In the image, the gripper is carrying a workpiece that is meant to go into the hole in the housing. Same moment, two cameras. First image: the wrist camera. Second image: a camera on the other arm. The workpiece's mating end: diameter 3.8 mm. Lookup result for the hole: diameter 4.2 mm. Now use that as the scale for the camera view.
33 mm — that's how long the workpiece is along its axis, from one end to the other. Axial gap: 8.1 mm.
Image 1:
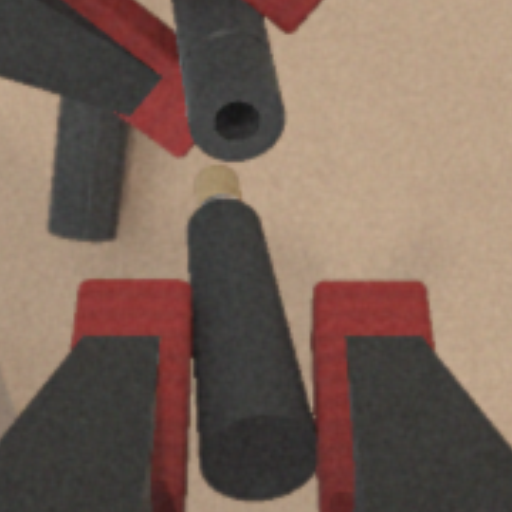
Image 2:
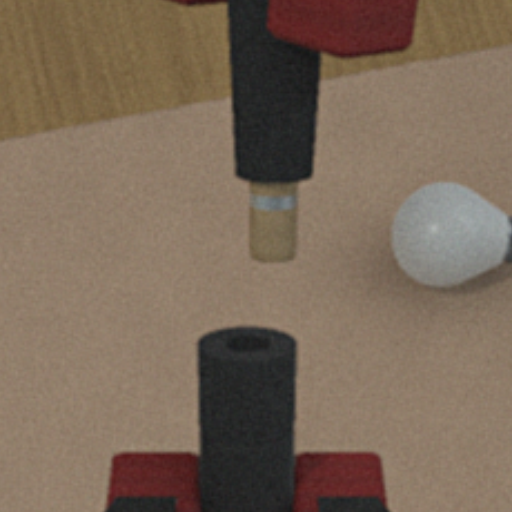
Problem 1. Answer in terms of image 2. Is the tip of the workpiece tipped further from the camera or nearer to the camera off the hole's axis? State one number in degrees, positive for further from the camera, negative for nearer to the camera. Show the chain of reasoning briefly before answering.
If it were straight, the workpiece would be seen about 73° from end-on
It's seen about 74° from end-on
Its rear end leans 74 - 73 = 1° further from the camera, so its tip points nearer to the camera
=> -1
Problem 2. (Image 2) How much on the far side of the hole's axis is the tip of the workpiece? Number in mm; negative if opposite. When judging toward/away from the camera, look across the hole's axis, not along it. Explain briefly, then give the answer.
Image 2: tip at (273, 256), hole at (247, 343)
Image 1: tip at (216, 182), hole at (237, 121)
Let g be the gap along the axis, d the offset away from image 2's camera, and s the offset to the right in image 2
s ≈ 2.1 mm
In image 2 it looks 7.0 mm out along the axis: 0.94 g + 0.35 d = 7.0
In image 1 it looks -2.6 mm across the axis (right is positive): 0.66 d - 0.75 s = -2.6
Solving: g = 8.0 mm, d = -1.6 mm
=> -1.6
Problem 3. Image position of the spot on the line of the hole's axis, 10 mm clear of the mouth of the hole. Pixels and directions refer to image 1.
(249, 188)
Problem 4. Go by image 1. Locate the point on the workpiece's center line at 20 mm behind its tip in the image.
(241, 338)
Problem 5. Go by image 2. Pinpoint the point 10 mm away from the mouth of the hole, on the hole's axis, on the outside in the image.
(247, 227)
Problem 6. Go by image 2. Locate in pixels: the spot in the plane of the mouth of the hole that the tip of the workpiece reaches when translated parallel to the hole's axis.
(271, 350)
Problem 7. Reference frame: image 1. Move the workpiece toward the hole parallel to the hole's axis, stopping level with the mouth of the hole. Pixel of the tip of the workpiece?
(208, 129)
